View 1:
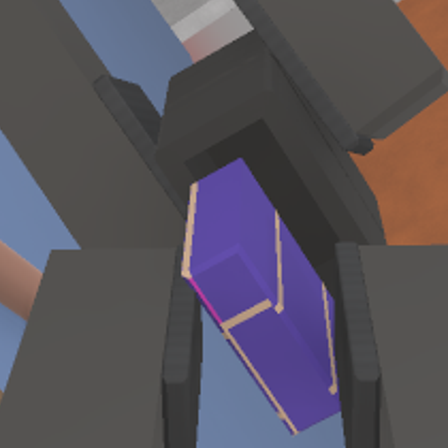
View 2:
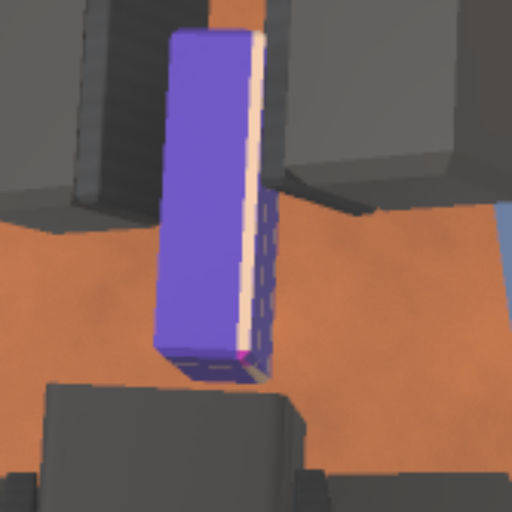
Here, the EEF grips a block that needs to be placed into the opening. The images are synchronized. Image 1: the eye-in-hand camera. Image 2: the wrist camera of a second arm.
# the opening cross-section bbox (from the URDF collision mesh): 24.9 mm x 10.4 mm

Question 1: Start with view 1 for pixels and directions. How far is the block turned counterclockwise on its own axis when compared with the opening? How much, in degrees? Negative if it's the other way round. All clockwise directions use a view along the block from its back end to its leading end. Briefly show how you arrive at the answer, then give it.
Across its leading end, its midline runs from [244, 253] to [285, 231]
Matched to the opening, that would run from [244, 253] to [285, 231]
So it's rolled about 0°
=> 0
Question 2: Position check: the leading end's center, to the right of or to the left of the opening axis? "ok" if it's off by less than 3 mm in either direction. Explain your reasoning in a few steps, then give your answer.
Leading end at [264, 242], opening at [278, 226]
Gap along the axis ≈ 2.6 mm
Pushed straight in, it lands at [264, 233]
Its miss has a component of 14.9 px left
Scale that way ≈ 8.68 px/mm
Offset = 14.9 / 8.68 = 1.7 mm
=> ok
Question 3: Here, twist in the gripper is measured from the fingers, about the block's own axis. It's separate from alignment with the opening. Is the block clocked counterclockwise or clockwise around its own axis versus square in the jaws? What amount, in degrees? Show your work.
Across its leading end, its midline runs from [244, 253] to [285, 231]
Square in the fingers, that would run from [240, 243] to [288, 242]
So it's rolled about 30° counterclockwise
=> Counterclockwise, 30 deg
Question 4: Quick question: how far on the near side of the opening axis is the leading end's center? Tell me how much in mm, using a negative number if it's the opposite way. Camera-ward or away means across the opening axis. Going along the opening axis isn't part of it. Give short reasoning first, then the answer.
View 1: leading end at [264, 242], opening at [278, 226]
View 2: leading end at [216, 371], opening at [188, 405]
Let g be the gap along the axis, d the offset away from view 1's camera, and s the offset to the right in view 1
s ≈ -1.7 mm
In view 1 it looks 1.8 mm out along the axis: 0.42 g + 0.91 d + 0.01 s = 1.8
In view 2 it looks 2.6 mm out along the axis: 1.0 g - 0.06 d - 0.04 s = 2.6
Solving: g = 2.6 mm, d = 0.8 mm
=> -0.8
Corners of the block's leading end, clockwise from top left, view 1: [197, 184], [239, 161], [328, 299], [288, 320]
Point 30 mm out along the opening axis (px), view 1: [285, 363]
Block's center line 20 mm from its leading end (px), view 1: [266, 331]
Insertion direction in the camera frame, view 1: [0.00, -0.35, 0.93]
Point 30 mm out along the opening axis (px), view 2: [209, 5]
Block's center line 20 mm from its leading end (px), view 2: [230, 102]
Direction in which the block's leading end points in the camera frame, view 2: [-0.06, 0.99, -0.15]
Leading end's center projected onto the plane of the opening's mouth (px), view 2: [214, 406]
